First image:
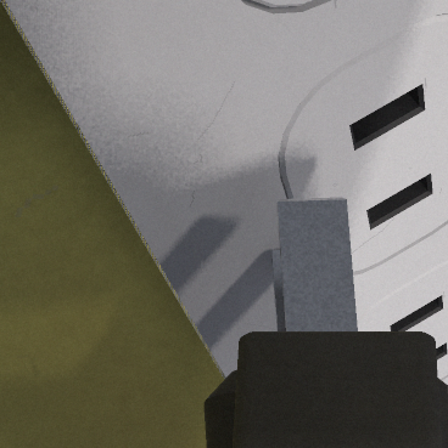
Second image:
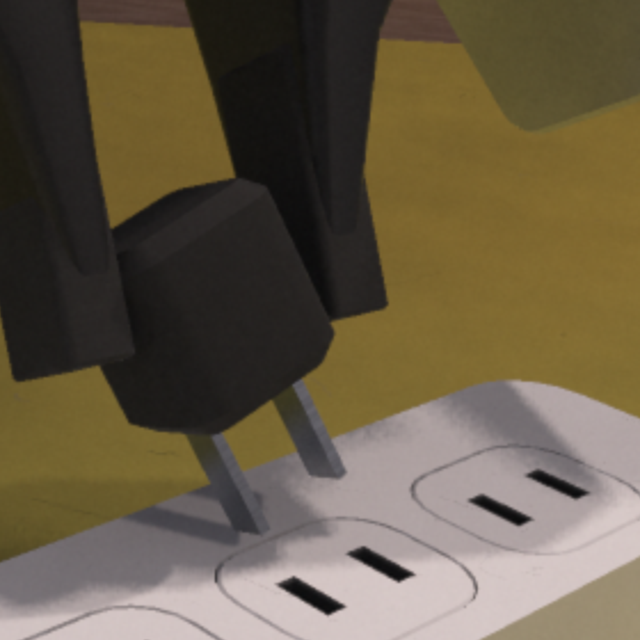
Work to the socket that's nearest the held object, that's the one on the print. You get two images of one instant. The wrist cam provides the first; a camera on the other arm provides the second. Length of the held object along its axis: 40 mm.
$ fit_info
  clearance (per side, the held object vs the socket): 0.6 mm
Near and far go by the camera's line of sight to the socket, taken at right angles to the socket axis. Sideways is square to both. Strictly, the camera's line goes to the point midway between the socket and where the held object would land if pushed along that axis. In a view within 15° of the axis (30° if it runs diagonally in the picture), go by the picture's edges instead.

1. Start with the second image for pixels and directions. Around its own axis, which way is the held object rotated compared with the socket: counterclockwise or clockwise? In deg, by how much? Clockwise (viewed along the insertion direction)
clockwise, 10 degrees
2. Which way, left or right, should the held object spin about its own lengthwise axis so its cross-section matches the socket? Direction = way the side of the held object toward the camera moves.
right
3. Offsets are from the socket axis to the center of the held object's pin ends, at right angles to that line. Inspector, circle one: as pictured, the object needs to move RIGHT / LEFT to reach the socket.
Right
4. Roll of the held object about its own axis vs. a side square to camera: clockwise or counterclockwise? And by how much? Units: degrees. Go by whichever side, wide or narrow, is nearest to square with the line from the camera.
counterclockwise, 27 degrees
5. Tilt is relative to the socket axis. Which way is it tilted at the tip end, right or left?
right
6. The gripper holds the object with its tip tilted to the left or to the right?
The tip is tilted to the right.
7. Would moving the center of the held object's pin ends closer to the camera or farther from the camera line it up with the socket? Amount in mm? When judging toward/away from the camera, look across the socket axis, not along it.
closer, 9.7 mm
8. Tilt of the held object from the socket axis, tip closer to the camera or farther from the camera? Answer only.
closer
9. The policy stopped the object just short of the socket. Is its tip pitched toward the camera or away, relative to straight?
Its tip is pitched toward the camera.
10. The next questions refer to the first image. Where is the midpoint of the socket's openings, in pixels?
x=394, y=162
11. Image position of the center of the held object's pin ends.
x=305, y=225
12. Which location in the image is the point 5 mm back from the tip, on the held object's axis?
x=309, y=275
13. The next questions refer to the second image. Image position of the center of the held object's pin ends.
x=291, y=504
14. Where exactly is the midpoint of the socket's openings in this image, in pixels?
x=346, y=579
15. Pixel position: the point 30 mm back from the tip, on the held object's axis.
x=186, y=292
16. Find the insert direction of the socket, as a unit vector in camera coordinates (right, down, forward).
[-0.05, 0.86, 0.50]
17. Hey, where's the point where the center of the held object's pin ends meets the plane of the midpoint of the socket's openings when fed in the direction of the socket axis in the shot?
x=287, y=530
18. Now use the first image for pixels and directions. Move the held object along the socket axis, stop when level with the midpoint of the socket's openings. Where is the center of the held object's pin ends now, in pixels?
x=287, y=201
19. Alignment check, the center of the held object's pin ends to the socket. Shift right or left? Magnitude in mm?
right, 10.8 mm
